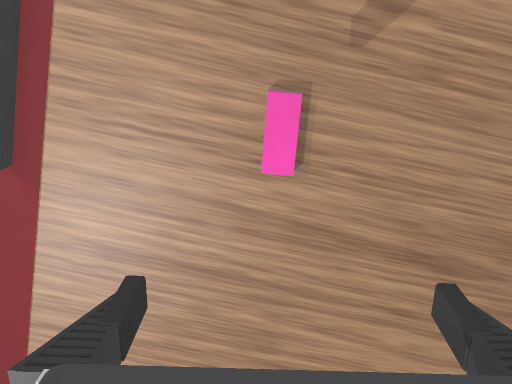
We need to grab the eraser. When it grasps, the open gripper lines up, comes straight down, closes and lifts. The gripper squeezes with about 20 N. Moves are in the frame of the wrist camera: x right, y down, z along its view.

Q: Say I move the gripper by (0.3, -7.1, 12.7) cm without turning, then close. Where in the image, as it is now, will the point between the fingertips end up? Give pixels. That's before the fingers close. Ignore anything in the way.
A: (279, 142)

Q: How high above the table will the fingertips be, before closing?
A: 1.8 cm

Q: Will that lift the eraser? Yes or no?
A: No
